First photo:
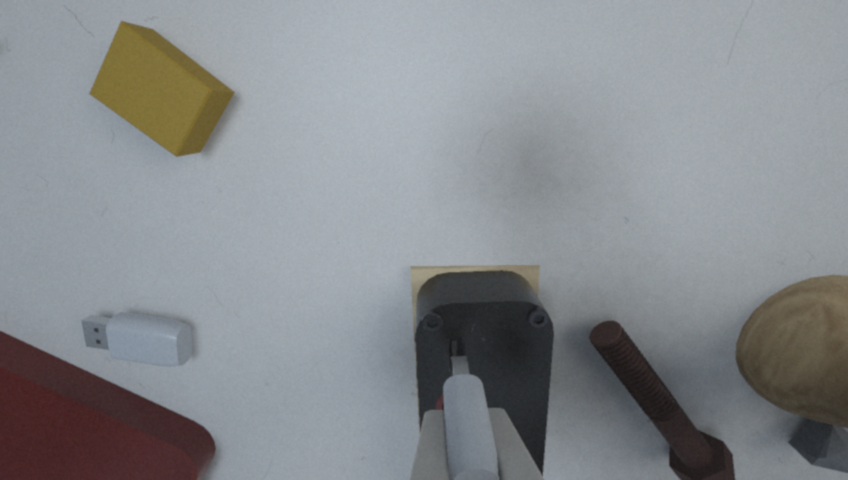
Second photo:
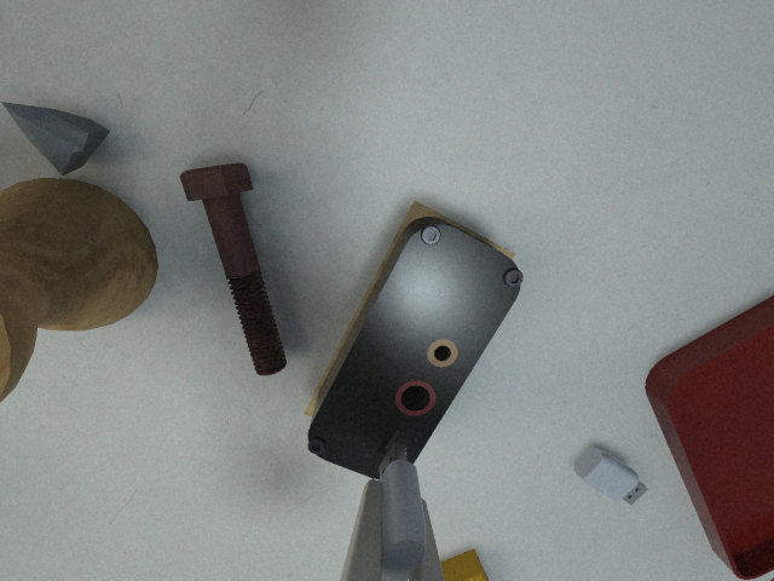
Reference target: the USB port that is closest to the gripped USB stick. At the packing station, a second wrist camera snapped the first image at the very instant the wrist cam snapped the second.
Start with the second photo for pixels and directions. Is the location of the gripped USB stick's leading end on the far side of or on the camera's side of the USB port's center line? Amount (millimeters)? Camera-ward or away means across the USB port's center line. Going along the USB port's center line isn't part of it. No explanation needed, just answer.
0 mm
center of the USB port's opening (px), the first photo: (457,355)
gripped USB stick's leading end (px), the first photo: (459,373)
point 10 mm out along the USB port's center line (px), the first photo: (460,376)
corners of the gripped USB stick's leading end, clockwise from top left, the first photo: (451,356), (466,355), (466,389), (451,389)
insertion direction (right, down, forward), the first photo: [0.00, -0.32, 0.95]
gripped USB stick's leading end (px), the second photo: (392,456)
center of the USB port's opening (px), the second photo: (390,440)
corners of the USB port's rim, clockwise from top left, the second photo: (392,425), (404,430), (388,455), (376,451)
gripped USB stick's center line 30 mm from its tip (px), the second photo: (397,532)
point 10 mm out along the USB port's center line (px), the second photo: (391,459)
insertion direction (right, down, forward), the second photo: [-0.06, -0.27, 0.96]
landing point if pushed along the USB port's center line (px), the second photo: (391,440)
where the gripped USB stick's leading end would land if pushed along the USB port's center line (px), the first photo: (456,356)
